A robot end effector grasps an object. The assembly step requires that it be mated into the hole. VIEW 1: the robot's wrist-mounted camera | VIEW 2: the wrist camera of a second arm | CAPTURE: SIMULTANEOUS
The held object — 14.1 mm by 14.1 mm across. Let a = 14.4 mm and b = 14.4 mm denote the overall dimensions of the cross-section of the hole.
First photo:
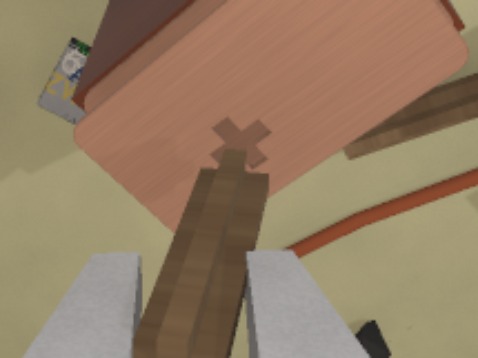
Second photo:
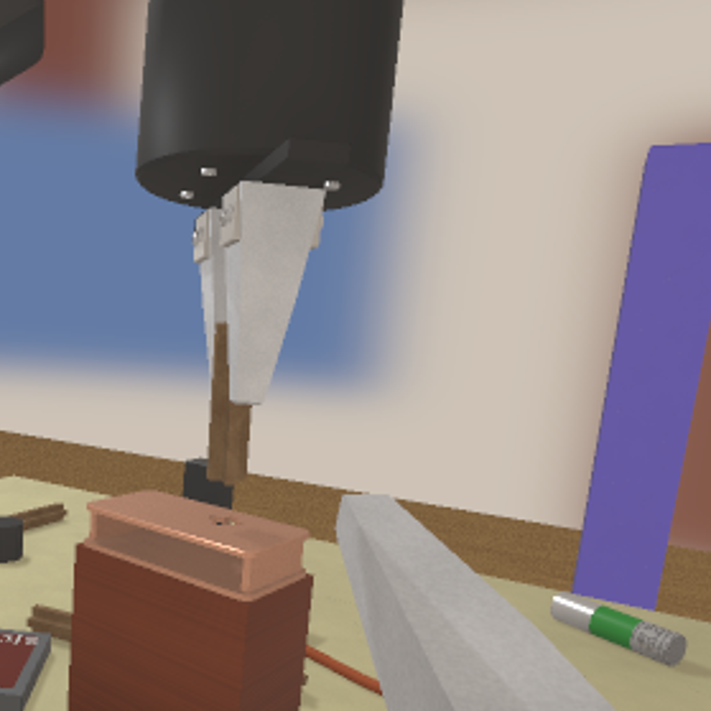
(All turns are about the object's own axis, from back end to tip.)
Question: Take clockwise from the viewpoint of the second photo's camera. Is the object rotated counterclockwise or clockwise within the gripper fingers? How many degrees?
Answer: 1 deg clockwise
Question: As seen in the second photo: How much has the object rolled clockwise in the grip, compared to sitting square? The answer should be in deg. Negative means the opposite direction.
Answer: +1
